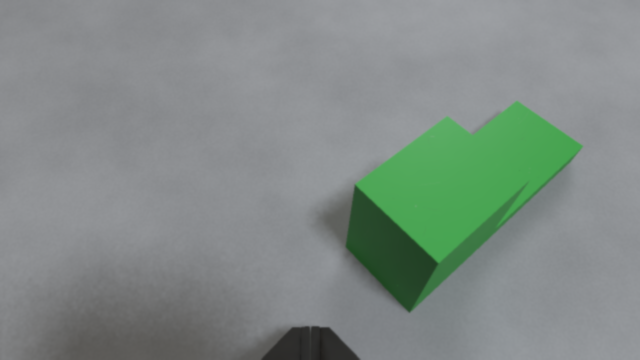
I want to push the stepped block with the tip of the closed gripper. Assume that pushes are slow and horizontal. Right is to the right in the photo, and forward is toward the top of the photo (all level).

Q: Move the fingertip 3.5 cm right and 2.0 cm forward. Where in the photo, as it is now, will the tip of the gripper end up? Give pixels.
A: [428, 266]

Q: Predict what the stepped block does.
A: It slides, and turns counterclockwise by about 10° (seen from above).
